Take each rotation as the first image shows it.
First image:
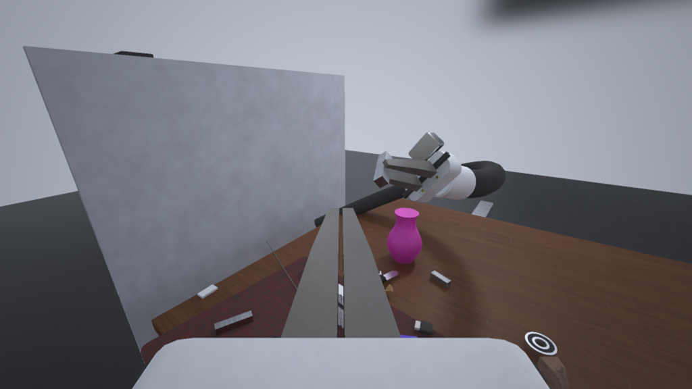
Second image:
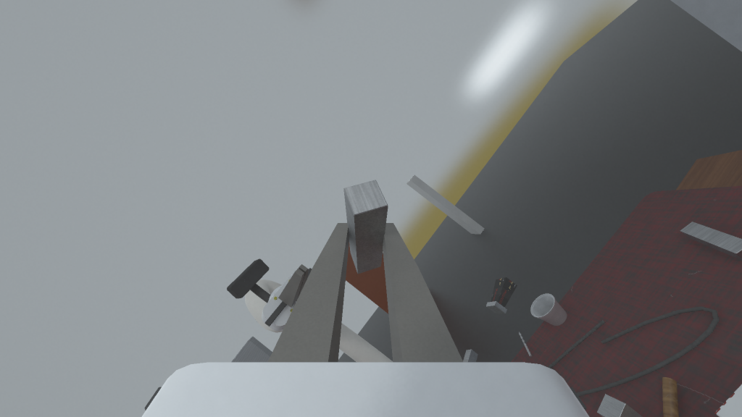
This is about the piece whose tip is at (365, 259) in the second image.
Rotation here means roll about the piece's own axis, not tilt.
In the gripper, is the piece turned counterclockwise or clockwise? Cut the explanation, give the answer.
Clockwise
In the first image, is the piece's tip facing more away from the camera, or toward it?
Toward
